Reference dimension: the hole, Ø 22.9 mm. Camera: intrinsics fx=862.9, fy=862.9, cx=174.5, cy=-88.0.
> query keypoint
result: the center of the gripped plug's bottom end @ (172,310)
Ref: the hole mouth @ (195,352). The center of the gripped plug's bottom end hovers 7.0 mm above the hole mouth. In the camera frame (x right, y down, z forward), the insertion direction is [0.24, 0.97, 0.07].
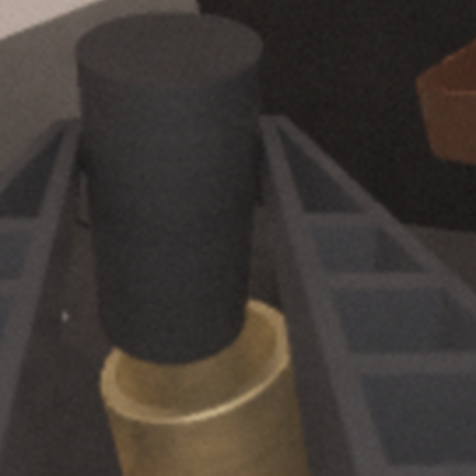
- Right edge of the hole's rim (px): (274,327)
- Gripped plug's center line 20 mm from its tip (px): (170,178)
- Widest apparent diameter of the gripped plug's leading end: 148 px
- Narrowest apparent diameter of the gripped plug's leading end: 102 px
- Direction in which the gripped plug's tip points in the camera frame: [0.01, 0.97, 0.24]
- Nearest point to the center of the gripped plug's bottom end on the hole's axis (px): (183,304)
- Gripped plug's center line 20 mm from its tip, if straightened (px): (137,171)
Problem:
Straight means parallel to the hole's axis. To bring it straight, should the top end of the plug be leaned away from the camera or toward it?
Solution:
Lean it 12 degrees away from the camera.
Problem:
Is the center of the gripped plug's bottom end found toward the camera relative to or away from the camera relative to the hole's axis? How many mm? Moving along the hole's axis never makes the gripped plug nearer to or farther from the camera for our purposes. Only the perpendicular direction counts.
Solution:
1 mm toward
